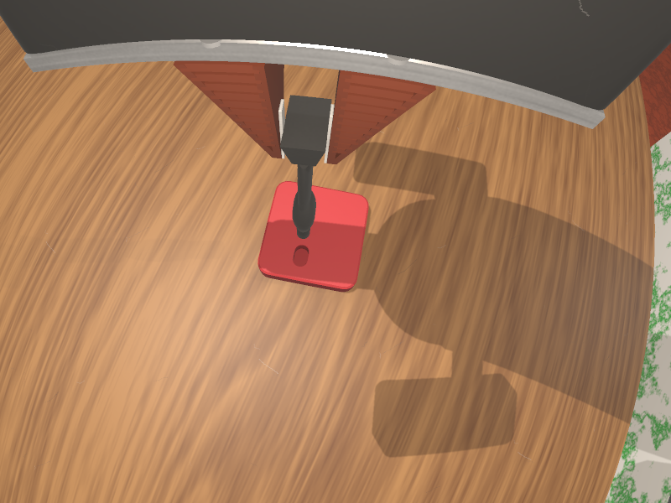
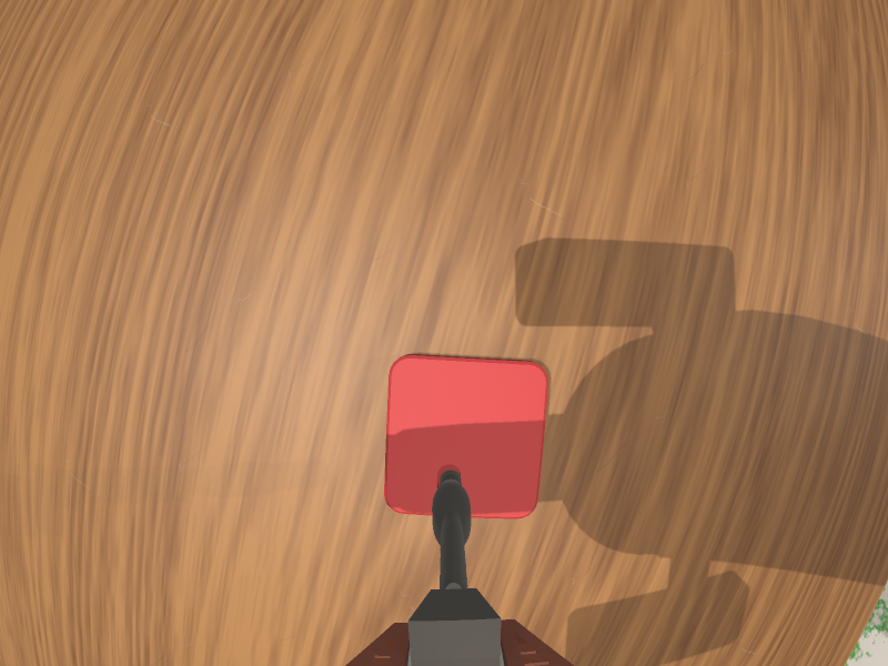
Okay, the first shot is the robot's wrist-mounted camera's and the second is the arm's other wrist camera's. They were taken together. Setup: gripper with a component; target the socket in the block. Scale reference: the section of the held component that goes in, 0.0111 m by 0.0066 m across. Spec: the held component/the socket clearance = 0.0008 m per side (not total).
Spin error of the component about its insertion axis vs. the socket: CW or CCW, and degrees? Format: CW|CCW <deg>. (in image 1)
CCW 5
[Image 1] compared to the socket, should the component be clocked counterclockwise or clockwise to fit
clockwise
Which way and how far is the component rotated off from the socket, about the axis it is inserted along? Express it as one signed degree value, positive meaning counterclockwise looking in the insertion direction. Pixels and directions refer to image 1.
+5°
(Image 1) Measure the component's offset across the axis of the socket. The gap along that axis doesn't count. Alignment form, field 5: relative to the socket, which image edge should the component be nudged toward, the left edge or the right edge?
Left edge
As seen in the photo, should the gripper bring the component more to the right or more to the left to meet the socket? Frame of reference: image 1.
It should bring it more to the left.
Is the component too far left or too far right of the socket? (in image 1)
right
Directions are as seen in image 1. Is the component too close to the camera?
No.
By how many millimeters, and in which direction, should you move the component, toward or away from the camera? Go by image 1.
6.5 mm toward the camera
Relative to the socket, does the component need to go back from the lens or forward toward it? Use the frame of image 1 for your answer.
Forward toward the lens, 6.5 mm.
